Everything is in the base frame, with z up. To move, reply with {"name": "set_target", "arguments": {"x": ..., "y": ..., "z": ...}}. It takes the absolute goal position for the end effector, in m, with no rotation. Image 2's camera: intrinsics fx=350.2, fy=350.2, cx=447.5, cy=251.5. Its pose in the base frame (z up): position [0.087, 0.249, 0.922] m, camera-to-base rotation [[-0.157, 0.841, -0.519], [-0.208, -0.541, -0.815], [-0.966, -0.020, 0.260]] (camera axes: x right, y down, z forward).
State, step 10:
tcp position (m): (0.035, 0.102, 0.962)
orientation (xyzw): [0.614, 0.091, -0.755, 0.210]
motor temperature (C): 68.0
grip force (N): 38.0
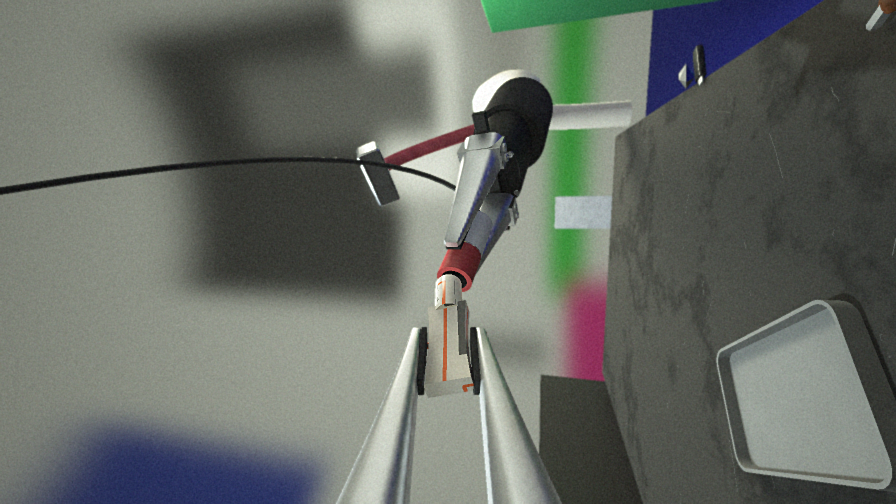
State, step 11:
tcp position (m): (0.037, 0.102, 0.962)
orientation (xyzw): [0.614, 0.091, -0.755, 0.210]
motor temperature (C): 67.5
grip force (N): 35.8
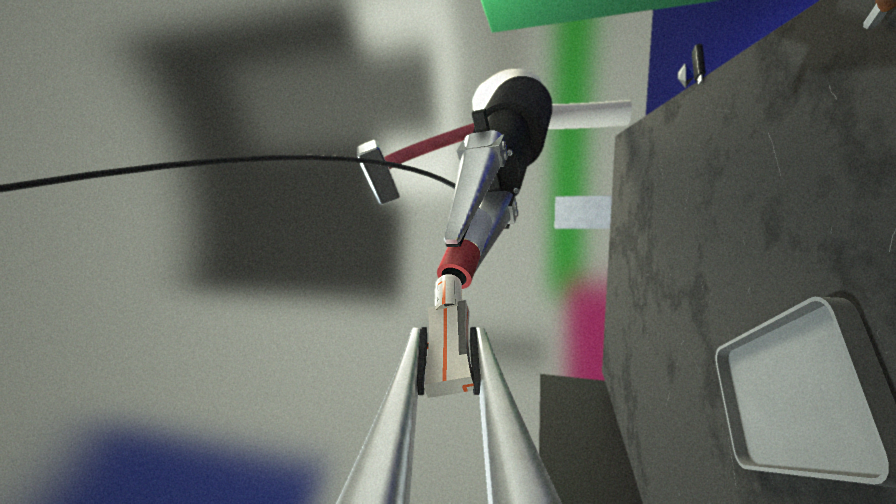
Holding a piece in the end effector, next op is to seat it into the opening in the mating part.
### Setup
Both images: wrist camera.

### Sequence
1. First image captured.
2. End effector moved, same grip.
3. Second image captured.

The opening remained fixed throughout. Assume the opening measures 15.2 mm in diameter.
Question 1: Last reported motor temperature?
67.5 C
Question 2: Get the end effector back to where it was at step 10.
{"name": "set_target", "arguments": {"x": 0.035, "y": 0.102, "z": 0.962}}
